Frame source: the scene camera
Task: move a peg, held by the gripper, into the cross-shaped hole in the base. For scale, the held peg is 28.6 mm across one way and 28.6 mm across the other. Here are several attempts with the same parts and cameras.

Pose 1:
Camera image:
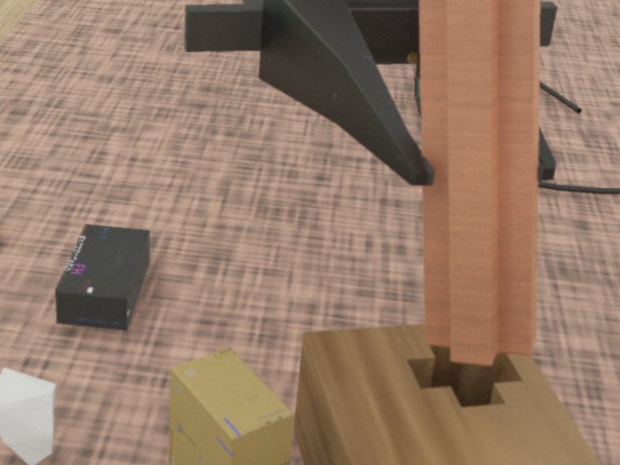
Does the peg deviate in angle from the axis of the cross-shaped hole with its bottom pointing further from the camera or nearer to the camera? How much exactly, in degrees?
Nearer, 11°
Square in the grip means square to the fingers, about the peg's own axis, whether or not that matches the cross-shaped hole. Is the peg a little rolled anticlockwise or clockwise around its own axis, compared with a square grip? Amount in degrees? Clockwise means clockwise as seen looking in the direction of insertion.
Clockwise, 32°
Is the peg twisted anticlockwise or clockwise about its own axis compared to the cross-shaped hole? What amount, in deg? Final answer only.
Clockwise, 32°
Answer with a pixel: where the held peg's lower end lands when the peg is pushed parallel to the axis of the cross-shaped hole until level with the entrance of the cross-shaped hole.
(472, 386)

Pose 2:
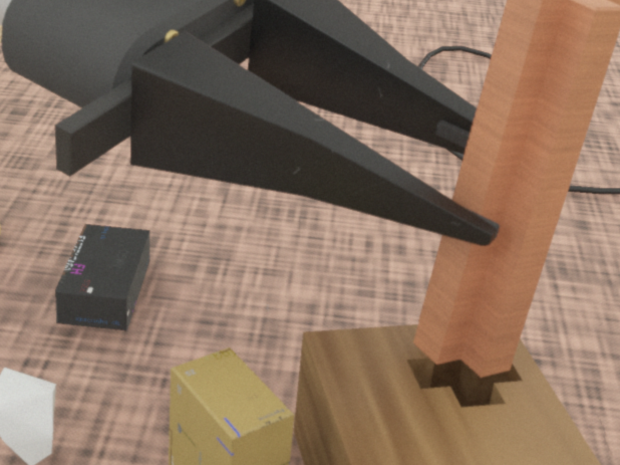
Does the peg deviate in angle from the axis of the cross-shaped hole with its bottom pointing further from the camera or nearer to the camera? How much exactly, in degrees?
Nearer, 5°
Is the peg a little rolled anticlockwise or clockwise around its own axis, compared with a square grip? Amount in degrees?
Clockwise, 25°
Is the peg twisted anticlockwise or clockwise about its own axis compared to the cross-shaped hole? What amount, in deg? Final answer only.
Anticlockwise, 19°
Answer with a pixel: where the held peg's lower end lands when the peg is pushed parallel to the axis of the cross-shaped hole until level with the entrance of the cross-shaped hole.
(459, 361)

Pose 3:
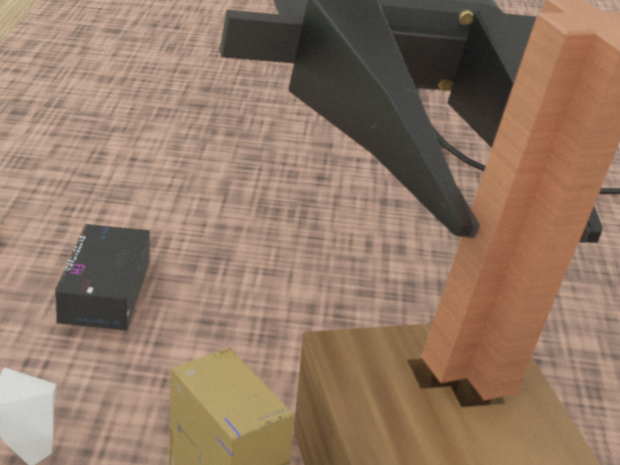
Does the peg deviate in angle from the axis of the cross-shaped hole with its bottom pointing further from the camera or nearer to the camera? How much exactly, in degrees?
Further, 1°
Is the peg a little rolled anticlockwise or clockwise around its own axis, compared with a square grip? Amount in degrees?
Anticlockwise, 13°
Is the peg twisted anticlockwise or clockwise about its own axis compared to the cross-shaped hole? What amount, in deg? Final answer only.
Anticlockwise, 13°
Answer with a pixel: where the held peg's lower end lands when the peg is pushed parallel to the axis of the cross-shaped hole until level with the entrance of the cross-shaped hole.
(469, 374)

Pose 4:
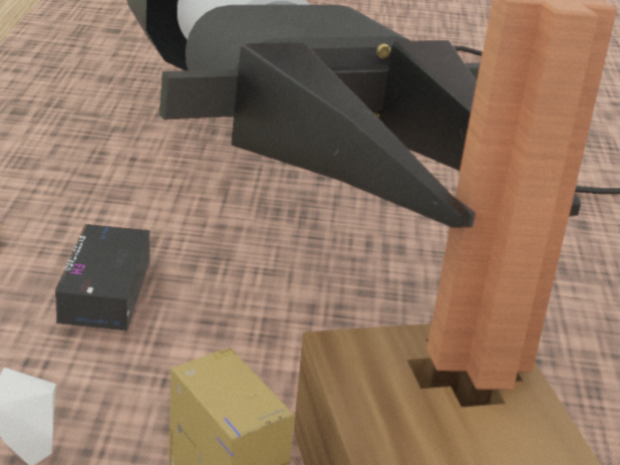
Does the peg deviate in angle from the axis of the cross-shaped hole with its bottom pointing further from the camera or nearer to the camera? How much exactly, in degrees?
Nearer, 7°
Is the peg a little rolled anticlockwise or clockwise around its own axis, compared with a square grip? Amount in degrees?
Clockwise, 17°
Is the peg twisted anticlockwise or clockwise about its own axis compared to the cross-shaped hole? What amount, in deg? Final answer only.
Clockwise, 4°
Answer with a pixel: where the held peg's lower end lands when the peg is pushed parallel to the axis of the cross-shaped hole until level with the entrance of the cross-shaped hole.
(477, 367)

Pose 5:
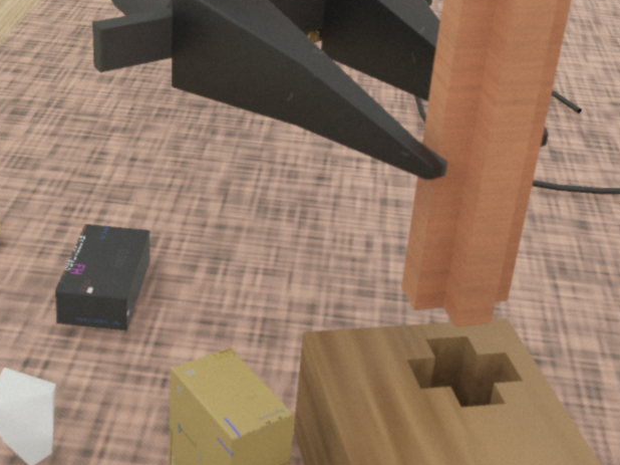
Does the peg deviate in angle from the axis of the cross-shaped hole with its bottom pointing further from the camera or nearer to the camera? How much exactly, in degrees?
Further, 2°
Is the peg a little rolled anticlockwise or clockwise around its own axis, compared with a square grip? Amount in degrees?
Clockwise, 19°
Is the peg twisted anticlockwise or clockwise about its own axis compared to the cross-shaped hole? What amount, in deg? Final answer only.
Anticlockwise, 2°
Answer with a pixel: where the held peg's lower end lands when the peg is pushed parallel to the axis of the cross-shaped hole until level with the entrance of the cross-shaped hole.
(444, 347)

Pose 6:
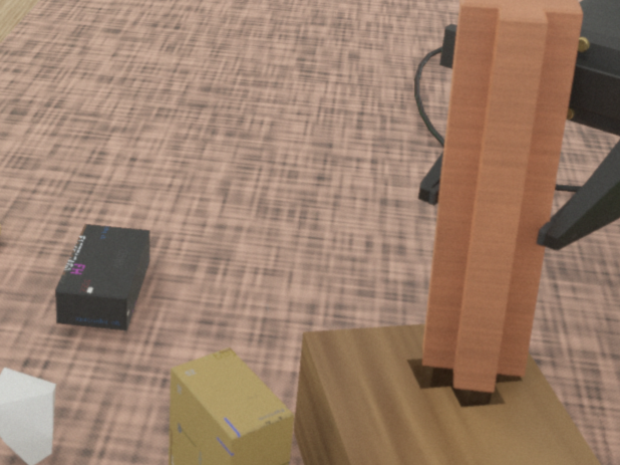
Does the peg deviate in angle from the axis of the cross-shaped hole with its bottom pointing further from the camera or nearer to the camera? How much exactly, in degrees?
Nearer, 1°
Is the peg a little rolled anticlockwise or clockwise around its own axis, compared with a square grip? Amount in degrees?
Anticlockwise, 27°
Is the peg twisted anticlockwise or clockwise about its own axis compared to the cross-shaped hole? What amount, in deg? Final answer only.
Clockwise, 20°
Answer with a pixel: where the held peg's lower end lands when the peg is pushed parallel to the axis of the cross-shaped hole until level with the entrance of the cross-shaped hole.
(470, 369)

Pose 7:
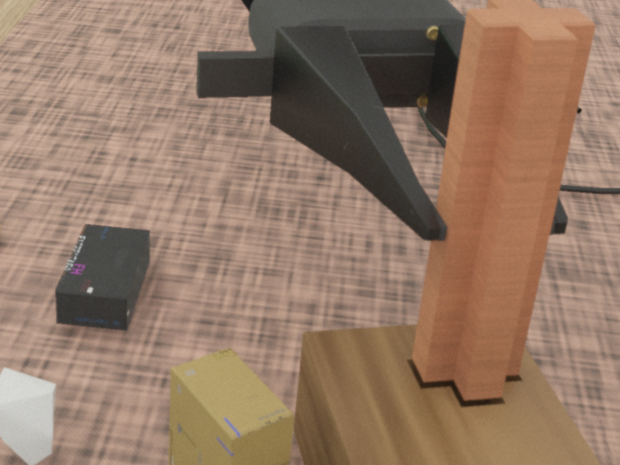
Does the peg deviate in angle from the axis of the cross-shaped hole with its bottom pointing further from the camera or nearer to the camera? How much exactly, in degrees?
0°
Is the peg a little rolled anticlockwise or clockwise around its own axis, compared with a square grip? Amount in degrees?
0°
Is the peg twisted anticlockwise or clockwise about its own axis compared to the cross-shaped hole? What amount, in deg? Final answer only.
0°
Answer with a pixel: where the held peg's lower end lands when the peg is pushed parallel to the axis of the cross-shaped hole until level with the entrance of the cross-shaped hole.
(464, 370)

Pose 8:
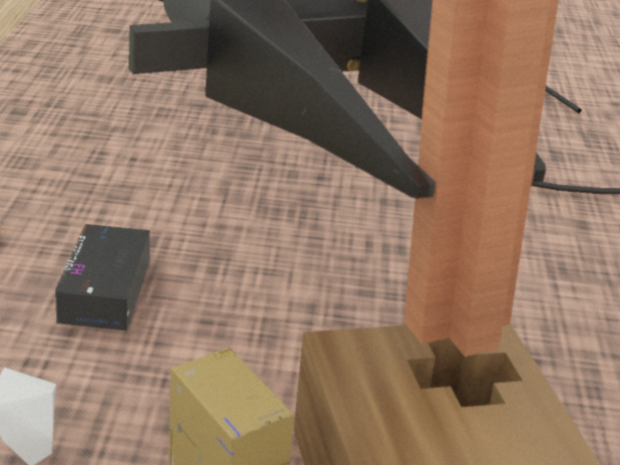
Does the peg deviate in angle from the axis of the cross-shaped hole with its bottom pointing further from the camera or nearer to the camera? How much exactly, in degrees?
Further, 1°
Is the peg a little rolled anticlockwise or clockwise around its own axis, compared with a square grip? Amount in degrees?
Clockwise, 2°
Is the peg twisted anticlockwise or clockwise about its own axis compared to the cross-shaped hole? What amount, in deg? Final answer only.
Anticlockwise, 9°
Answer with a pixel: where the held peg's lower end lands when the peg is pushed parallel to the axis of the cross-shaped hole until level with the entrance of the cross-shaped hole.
(450, 358)
